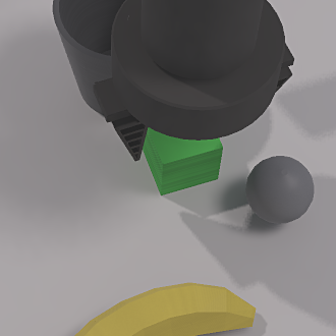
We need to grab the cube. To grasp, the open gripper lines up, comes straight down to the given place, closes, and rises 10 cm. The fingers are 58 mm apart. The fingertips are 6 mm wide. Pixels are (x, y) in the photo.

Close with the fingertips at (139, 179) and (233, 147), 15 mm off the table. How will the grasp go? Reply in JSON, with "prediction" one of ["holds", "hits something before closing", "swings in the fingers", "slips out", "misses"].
{"prediction": "holds"}
